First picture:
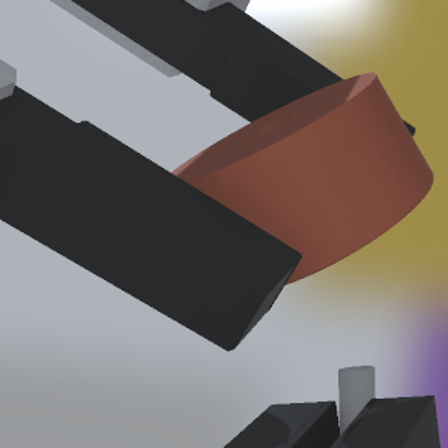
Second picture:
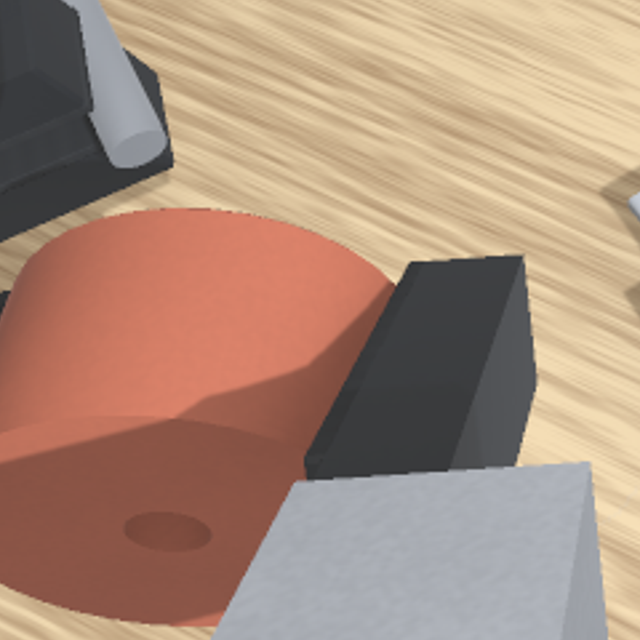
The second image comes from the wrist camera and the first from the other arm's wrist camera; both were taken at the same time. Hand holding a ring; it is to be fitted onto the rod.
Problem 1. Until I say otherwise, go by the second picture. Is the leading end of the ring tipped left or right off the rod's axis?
right
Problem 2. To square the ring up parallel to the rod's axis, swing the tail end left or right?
right
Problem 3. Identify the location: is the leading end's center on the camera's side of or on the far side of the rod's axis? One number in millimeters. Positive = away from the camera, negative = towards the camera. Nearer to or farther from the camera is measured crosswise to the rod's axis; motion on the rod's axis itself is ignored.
-3.2
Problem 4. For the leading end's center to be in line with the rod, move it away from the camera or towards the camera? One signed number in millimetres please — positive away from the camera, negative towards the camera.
3.2
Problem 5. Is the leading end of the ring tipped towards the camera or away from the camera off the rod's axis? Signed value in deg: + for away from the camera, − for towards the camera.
13
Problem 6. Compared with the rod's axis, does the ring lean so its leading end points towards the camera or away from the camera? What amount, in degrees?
away, 13°
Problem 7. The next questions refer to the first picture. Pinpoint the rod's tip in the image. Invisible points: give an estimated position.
(356, 368)
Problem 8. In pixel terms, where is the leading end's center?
(337, 226)
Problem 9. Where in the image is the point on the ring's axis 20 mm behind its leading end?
(274, 130)
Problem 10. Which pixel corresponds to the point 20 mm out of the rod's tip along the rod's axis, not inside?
(353, 256)
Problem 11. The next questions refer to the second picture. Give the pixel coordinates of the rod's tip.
(139, 149)
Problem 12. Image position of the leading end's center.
(221, 328)
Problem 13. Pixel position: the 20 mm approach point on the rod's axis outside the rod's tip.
(209, 294)
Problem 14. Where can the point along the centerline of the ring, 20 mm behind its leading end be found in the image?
(170, 522)
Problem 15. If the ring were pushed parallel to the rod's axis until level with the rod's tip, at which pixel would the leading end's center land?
(129, 136)
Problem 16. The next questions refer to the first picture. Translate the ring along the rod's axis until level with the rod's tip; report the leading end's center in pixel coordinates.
(340, 368)
